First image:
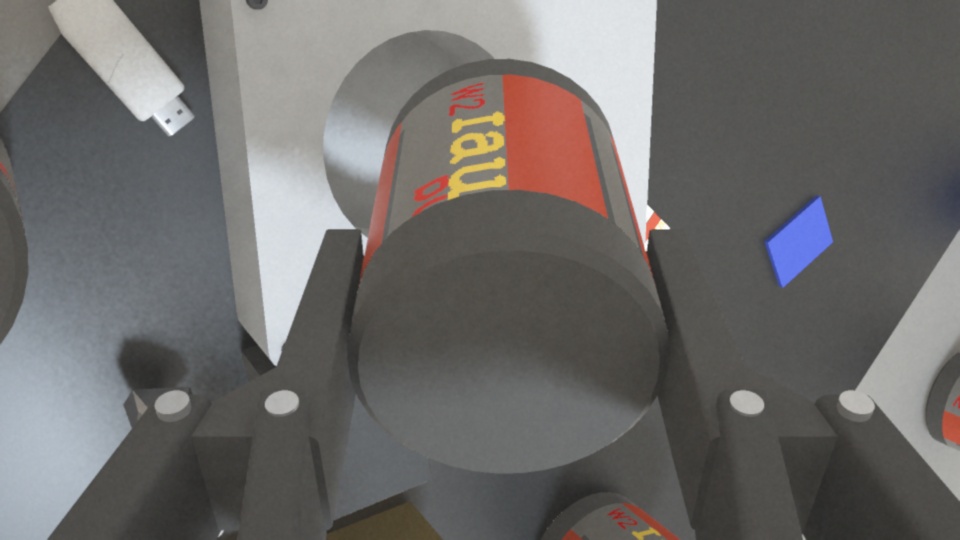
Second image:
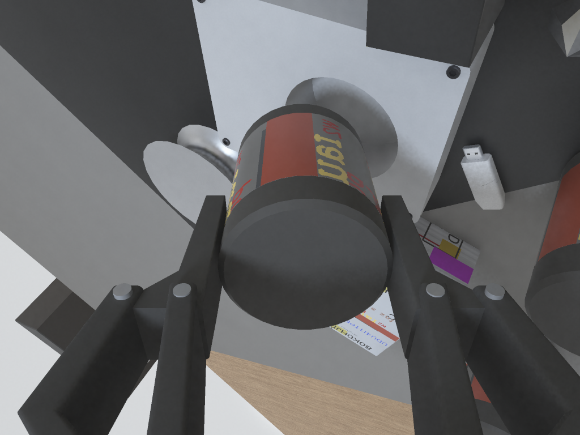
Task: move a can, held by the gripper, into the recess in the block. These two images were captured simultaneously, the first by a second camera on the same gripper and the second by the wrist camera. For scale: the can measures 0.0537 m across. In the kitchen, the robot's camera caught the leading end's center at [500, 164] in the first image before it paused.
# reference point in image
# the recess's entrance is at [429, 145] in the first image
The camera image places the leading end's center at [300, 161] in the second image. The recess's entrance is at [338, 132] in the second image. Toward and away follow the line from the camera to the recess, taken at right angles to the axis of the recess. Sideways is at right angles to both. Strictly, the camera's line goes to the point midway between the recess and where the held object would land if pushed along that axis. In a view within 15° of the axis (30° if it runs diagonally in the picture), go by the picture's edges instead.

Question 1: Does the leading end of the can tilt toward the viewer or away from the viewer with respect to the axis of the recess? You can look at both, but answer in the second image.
away

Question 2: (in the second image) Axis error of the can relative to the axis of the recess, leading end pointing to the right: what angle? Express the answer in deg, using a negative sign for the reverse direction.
-19
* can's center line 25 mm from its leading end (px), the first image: [502, 222]
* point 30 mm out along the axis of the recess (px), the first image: [489, 165]
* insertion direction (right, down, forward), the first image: [-0.50, -0.27, 0.83]
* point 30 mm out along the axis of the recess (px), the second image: [307, 175]
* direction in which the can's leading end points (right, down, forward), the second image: [0.00, -0.59, 0.81]
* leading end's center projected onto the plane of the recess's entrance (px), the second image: [327, 126]
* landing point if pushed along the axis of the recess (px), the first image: [449, 148]
